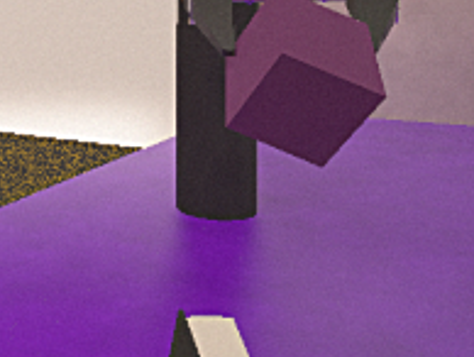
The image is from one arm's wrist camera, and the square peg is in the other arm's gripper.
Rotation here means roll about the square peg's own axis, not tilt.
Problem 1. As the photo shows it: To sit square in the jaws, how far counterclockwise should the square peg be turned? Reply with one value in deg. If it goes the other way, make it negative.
28
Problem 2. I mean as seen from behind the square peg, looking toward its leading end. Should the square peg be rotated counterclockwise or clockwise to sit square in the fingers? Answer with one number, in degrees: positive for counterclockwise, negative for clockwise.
-28
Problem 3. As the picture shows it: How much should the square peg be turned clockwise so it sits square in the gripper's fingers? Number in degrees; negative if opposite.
-28
